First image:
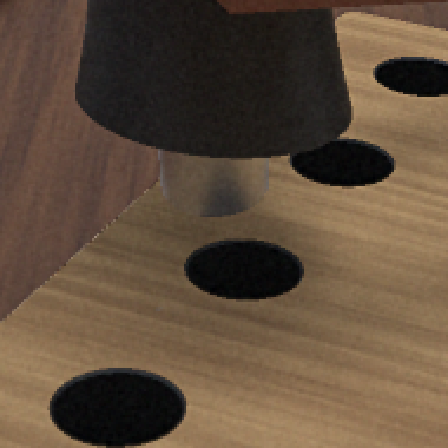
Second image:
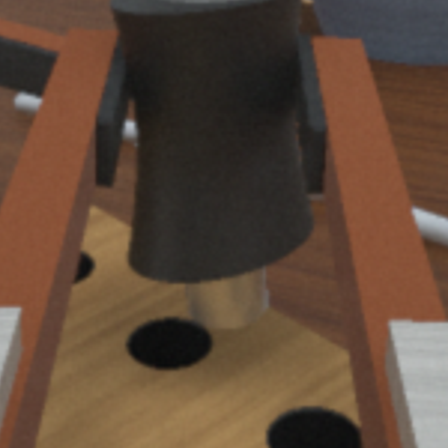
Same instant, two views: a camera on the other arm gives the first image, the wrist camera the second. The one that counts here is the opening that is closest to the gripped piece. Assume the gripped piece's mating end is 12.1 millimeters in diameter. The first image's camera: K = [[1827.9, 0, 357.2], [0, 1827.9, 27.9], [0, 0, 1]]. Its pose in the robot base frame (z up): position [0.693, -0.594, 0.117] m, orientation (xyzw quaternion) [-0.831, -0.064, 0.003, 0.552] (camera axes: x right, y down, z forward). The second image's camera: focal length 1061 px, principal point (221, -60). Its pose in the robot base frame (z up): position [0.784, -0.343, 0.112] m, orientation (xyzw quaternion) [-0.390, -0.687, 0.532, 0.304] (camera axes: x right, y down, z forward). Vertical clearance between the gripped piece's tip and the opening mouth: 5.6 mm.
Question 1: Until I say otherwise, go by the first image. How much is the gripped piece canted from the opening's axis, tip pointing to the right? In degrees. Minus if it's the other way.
3
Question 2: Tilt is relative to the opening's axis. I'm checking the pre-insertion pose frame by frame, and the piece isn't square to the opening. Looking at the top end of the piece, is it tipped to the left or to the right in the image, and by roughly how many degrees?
To the left, about 3°
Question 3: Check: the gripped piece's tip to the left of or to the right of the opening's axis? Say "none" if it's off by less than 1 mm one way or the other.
left
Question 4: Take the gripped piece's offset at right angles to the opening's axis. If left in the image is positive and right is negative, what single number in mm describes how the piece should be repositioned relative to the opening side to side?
-3.6 mm
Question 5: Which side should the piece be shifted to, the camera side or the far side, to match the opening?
The camera side, 7.9 mm.
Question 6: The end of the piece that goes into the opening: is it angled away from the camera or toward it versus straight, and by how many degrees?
Away from the camera, 4°
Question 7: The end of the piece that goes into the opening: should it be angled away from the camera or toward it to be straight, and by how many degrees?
Toward the camera, 4°
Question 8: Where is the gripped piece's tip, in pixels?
(215, 188)
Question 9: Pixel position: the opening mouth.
(244, 268)
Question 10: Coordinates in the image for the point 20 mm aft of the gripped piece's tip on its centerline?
(210, 31)
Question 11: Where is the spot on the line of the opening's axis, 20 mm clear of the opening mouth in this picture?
(252, 104)
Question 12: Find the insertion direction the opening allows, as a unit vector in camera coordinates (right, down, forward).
[-0.07, 0.92, 0.39]
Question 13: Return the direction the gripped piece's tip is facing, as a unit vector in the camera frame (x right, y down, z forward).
[-0.01, 0.89, 0.46]
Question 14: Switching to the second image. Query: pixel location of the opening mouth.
(169, 342)
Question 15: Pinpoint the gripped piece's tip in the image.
(227, 308)
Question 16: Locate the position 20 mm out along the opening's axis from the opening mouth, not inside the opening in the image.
(168, 223)
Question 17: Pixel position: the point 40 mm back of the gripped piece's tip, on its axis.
(213, 50)
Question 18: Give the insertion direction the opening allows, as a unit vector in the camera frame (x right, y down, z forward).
[0.00, 0.97, 0.25]
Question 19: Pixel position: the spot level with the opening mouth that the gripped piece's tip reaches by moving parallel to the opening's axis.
(226, 341)
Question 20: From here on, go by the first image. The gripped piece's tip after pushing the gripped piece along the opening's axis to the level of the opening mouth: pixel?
(213, 231)
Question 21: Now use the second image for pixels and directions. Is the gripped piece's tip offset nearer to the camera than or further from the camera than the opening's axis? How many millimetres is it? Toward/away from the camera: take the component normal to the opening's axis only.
further, 0.2 mm
